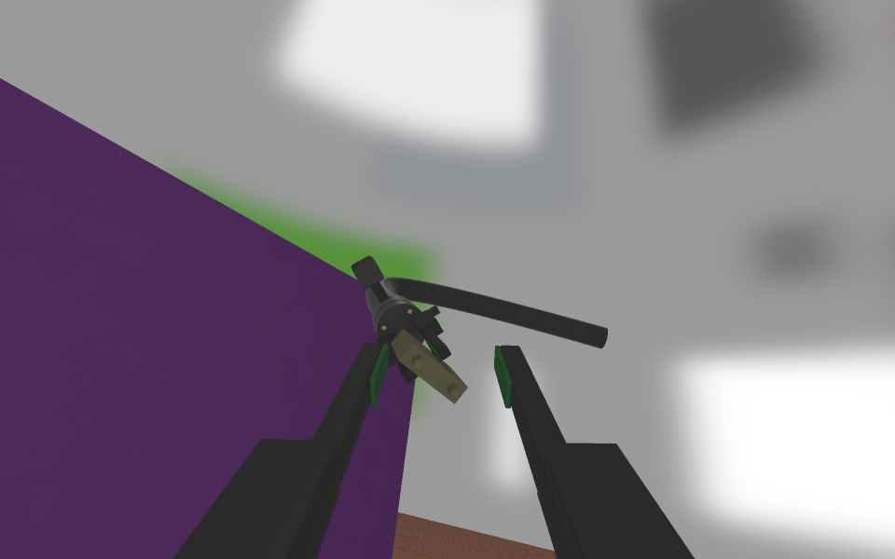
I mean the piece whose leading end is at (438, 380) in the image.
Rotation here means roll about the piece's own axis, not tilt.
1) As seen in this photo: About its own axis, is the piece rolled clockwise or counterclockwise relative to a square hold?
Counterclockwise
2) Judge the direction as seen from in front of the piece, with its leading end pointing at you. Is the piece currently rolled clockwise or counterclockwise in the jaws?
Counterclockwise
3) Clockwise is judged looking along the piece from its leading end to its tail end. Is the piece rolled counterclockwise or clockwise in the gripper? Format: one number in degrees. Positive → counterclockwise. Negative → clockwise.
18
